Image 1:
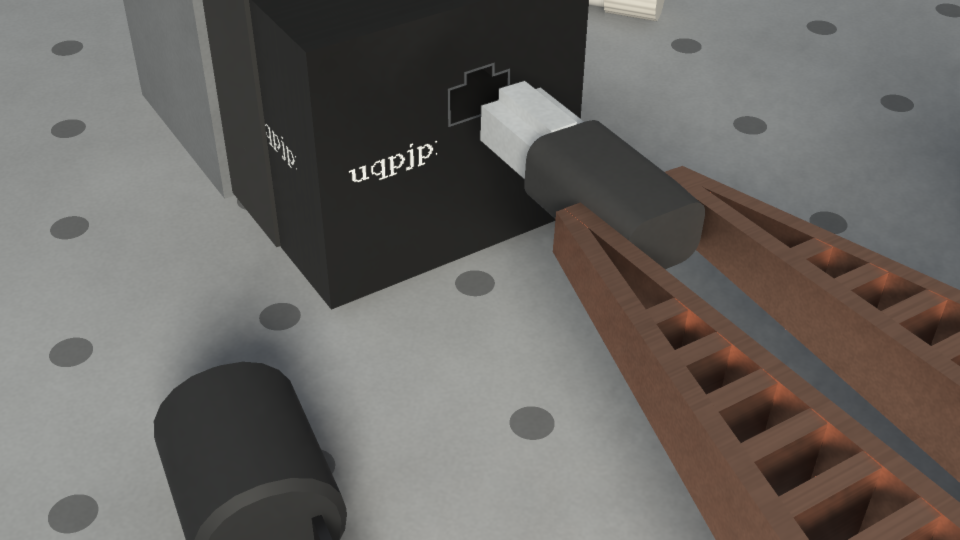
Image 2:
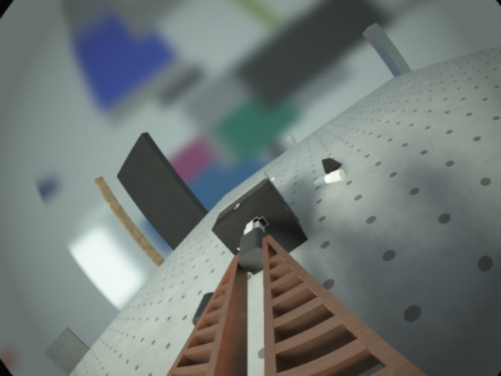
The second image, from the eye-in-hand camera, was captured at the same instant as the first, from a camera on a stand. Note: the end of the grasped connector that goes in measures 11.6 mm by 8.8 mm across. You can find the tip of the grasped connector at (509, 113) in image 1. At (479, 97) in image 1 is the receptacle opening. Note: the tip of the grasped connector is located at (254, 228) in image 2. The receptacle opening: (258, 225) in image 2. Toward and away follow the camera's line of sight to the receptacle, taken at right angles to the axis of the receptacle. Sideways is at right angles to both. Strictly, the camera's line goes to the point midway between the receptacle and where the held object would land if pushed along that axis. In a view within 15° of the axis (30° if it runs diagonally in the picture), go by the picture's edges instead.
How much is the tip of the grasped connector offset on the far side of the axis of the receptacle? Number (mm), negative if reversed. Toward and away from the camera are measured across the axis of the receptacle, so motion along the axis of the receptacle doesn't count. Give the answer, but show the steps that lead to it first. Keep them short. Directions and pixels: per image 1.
Image 1: tip at (509, 113), receptacle at (479, 97)
Image 2: tip at (254, 228), receptacle at (258, 225)
Let g be the gap along the axis, d the offset away from image 1's camera, and s the offset downward in image 1
s ≈ -1.3 mm
In image 1 it looks 5.5 mm out along the axis: 0.7 g + 0.71 d = 5.5
In image 2 it looks -3.2 mm across the axis (right is positive): 0.97 d - 0.24 s = -3.2
Solving: g = 11.5 mm, d = -3.6 mm
Final answer: -3.6
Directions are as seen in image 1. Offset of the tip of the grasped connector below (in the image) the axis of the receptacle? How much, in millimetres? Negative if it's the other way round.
-1.3
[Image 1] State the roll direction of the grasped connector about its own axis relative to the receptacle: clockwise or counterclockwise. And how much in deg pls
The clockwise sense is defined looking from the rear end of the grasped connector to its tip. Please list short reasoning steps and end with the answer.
Across its tip, its midline runs from (480, 122) to (538, 104)
Matched to the receptacle, that would run from (480, 123) to (538, 103)
So it's rolled about 2° clockwise
Final answer: Clockwise, 2°
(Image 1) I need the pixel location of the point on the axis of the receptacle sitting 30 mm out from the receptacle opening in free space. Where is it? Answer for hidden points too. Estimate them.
(580, 183)
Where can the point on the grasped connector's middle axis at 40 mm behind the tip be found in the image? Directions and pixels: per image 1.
(662, 240)
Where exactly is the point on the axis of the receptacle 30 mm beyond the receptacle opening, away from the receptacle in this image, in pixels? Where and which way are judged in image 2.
(259, 243)
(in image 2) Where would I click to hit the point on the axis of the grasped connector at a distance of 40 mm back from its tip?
(254, 260)
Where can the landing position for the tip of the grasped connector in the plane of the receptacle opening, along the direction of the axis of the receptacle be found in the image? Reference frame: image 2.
(254, 222)
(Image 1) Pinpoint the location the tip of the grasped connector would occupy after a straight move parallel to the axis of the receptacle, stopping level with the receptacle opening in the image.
(472, 81)
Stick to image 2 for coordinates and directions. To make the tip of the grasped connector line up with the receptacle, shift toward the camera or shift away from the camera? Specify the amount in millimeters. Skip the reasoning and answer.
Away, 2.1 mm
